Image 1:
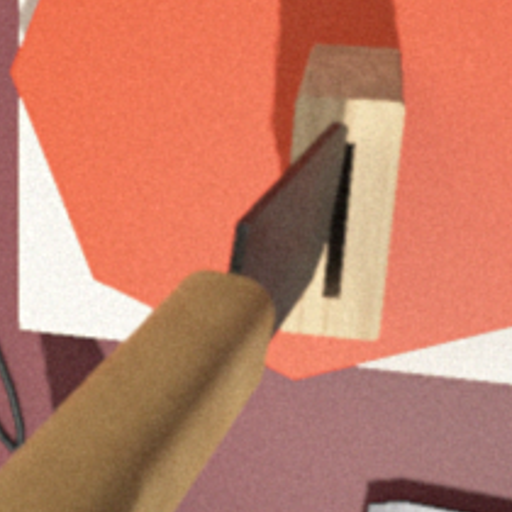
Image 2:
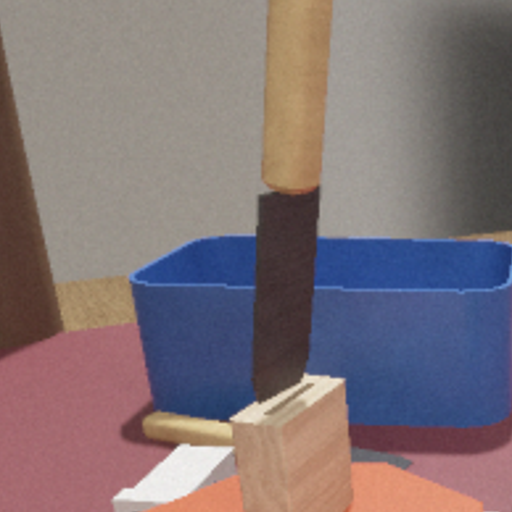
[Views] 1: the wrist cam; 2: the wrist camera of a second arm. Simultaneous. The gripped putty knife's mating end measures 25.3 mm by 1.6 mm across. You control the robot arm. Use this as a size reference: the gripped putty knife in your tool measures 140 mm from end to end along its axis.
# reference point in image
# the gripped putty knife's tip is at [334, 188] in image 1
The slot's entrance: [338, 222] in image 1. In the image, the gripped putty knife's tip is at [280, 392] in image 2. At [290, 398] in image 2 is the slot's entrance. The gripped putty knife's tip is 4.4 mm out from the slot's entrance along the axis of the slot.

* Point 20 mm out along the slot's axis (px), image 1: [333, 265]
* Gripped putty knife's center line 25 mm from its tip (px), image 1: [295, 238]
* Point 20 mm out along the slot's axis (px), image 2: [283, 333]
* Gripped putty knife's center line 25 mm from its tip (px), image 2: [284, 310]
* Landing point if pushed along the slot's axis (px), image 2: [281, 407]
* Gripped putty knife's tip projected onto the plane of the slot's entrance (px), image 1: [335, 180]
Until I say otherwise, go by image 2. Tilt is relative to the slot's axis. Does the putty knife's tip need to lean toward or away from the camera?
It needs to lean toward the camera.
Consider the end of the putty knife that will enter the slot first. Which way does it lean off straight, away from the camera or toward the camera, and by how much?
Away from the camera, 5°
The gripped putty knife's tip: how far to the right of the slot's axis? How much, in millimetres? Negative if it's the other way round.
-3
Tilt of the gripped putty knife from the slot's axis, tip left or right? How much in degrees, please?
8 degrees left
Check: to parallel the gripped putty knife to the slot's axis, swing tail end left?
Yes
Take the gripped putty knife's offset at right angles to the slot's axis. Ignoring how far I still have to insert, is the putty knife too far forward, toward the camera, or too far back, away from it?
It's too far forward.
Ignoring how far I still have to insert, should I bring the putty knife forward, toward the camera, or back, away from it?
I should bring it back.
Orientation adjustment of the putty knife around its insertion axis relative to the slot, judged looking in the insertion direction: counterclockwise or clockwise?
counterclockwise
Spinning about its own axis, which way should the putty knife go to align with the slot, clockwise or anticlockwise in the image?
It should go anticlockwise.
